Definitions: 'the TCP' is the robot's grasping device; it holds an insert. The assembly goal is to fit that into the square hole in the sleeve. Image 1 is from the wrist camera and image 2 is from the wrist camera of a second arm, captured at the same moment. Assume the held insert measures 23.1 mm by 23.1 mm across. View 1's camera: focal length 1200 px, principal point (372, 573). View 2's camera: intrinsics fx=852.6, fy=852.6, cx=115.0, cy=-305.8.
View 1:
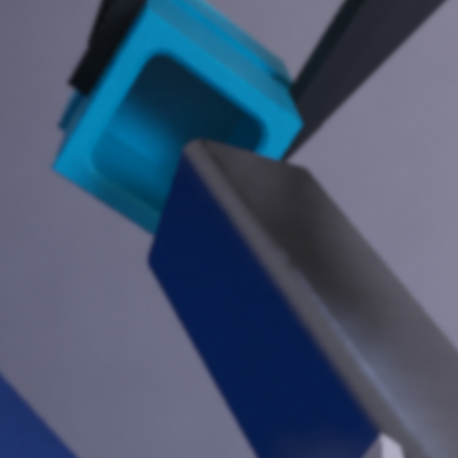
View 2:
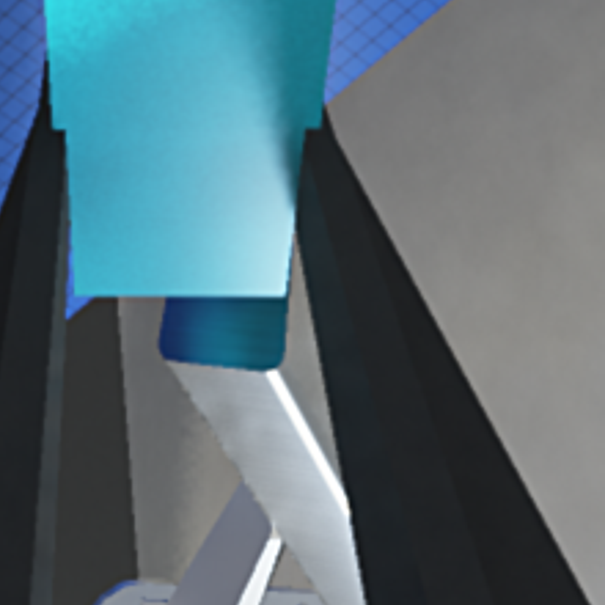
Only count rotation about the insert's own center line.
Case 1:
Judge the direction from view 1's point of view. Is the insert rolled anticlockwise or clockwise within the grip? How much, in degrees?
Anticlockwise, 14.9 deg
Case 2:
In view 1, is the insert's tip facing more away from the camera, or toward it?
Away
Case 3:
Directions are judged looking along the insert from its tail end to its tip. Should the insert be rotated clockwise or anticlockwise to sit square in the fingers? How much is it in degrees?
Clockwise, 14.9 deg
